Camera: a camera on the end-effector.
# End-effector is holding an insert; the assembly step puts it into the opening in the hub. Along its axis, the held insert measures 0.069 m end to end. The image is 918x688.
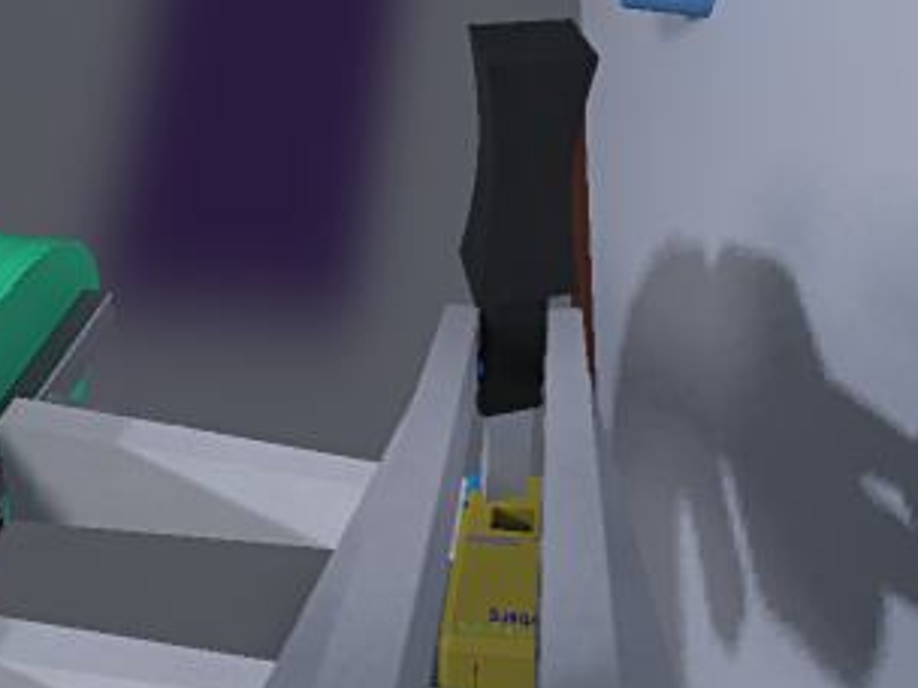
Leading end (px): [503, 489]
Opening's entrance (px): [512, 518]
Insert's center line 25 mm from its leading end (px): [513, 345]
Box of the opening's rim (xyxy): [490, 506, 534, 531]
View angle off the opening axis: 36.7°
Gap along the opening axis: 15 mm
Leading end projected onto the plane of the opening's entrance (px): [500, 561]
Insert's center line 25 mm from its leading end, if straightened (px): [509, 352]
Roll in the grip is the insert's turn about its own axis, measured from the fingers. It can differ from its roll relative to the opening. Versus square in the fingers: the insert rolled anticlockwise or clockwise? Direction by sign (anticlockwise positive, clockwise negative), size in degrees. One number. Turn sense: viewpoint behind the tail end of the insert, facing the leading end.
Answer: 17.2
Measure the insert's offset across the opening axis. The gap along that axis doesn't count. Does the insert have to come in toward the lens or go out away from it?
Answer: out
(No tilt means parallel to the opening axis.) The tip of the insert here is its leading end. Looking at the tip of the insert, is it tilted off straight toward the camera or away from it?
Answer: Toward
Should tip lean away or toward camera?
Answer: away
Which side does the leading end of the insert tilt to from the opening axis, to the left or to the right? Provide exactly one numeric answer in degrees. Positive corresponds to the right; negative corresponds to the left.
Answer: -0.9
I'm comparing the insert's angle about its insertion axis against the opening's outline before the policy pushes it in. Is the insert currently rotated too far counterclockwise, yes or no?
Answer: Yes.
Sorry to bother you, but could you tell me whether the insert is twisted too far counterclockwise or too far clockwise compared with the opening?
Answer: Counterclockwise
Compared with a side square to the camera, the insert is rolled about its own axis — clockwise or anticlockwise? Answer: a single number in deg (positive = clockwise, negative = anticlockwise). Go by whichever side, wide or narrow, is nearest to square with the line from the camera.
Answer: -16.2
